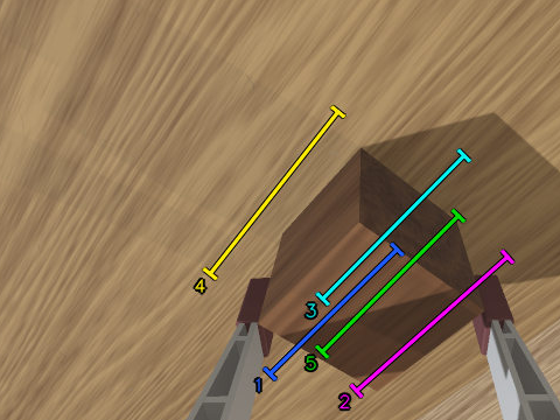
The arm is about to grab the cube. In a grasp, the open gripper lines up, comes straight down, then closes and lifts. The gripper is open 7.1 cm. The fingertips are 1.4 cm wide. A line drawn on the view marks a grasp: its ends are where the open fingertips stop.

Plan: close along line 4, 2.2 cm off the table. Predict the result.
The fingers miss it, and close on air.
